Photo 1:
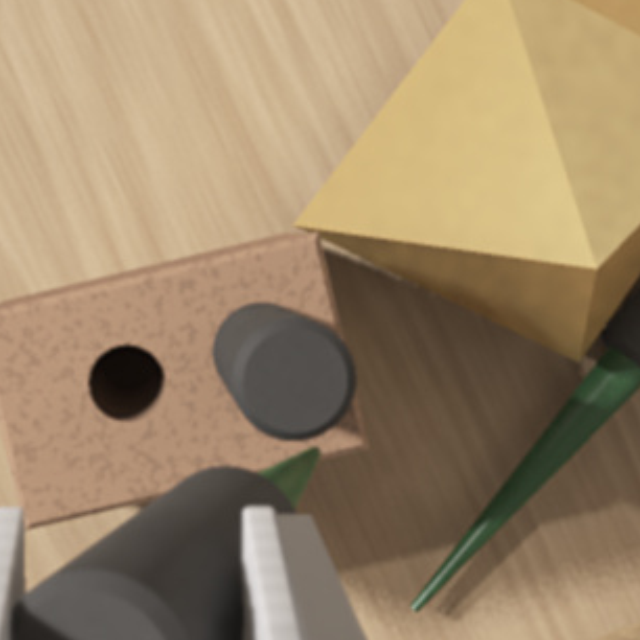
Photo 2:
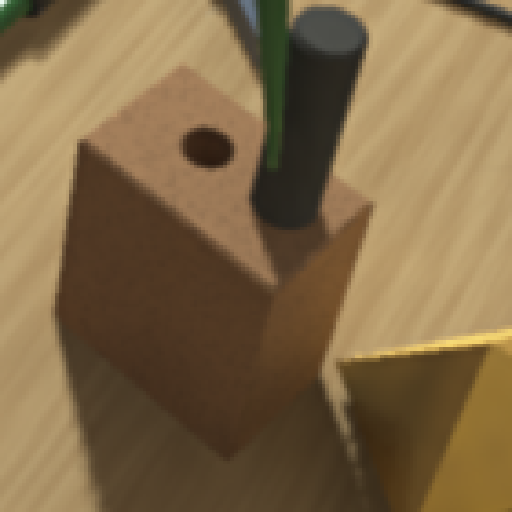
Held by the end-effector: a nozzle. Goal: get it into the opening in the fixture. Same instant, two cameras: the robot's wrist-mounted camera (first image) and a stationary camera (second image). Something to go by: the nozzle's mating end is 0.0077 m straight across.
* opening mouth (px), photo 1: [127, 383]
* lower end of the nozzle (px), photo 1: [314, 453]
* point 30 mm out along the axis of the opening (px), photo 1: [125, 407]
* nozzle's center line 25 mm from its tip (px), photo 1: [278, 489]
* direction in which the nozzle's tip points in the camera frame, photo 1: [0.25, -0.07, 0.97]
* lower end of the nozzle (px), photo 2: [272, 167]
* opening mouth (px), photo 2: [207, 147]
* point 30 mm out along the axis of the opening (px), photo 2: [233, 27]
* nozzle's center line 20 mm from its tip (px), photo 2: [272, 63]
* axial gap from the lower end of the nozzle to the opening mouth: 20.5 mm
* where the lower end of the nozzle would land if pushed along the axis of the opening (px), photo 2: [252, 247]
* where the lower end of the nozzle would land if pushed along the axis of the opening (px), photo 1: [296, 431]
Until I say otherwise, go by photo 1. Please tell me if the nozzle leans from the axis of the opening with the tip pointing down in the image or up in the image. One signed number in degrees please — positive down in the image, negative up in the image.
-0.9
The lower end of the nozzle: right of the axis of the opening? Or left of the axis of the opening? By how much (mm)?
21.0 mm right
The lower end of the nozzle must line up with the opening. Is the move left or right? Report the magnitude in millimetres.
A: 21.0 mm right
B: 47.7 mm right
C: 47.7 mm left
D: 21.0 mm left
D
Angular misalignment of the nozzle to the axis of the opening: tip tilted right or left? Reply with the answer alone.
right
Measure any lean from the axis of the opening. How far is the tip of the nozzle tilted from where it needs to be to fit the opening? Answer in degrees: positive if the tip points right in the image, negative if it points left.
+14.2°
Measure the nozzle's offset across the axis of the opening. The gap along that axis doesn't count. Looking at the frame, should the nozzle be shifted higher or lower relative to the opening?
Higher
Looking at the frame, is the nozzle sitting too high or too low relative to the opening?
Too low
